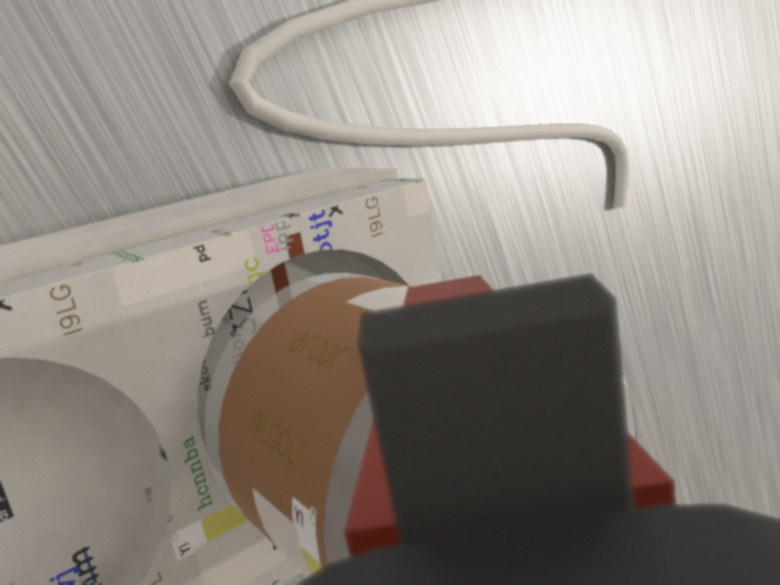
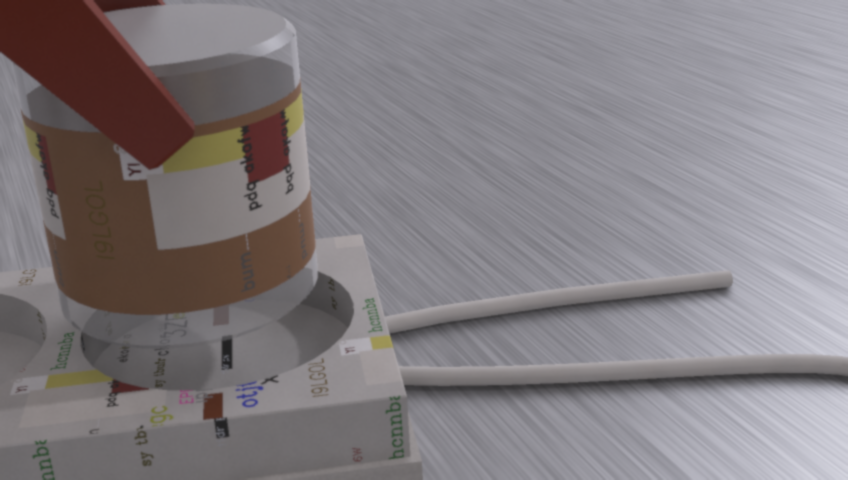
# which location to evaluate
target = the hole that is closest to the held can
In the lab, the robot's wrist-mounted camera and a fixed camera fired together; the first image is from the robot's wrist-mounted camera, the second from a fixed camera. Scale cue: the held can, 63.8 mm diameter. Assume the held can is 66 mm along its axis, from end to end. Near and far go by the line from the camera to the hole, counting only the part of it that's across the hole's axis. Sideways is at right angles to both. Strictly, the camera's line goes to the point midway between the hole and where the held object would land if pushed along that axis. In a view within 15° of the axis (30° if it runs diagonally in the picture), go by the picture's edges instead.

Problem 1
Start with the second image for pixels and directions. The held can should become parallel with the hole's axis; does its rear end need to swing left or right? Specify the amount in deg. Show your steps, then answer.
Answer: Leading end at (192, 289)
50 mm back along its center line: (164, 99)
If it were straight, that would be at (164, 99)
The difference has a component of 0.0 px left
At about 4.36 px/mm, that's 0.0 / 4.36 = 0.0 mm
Its rear end leans asin(0.0 / 50) = 0° that way
Answer: 0°

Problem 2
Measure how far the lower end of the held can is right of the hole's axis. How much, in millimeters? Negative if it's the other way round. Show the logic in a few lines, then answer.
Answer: Leading end at (192, 289), hole at (219, 318)
Gap along the axis ≈ 9.0 mm
Pushed straight in, it lands at (197, 321)
Its miss has a component of 22.4 px left
Scale that way ≈ 3.97 px/mm
Offset = 22.4 / 3.97 = 5.6 mm
Answer: -5.6

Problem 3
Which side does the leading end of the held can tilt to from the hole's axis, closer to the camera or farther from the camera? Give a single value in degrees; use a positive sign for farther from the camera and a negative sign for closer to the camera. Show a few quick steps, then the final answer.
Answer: If it were straight, the held can would be seen about 64° from end-on
It's seen about 64° from end-on
Its rear end leans 64 - 64 = 0°
Answer: 0
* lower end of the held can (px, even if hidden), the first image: (327, 401)
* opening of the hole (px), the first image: (328, 383)
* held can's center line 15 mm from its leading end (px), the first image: (361, 419)
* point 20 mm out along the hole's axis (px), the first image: (371, 404)
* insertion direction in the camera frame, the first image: [-0.58, -0.15, 0.80]
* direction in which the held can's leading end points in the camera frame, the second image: [0.04, 0.91, 0.41]
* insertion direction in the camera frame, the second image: [0.04, 0.91, 0.41]
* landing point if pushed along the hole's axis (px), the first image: (309, 392)
